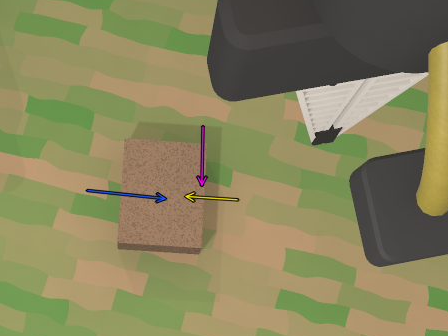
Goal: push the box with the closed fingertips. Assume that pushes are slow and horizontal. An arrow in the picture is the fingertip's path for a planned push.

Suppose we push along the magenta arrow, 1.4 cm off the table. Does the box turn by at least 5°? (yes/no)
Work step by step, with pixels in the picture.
The push goes from (202, 126) to (201, 184).
In the picture, it goes mostly down.
The center of mass is at (162, 196).
The push's line passes right of the center of mass.
Pushing down, right of the center of mass, turns it clockwise.
Answer: yes
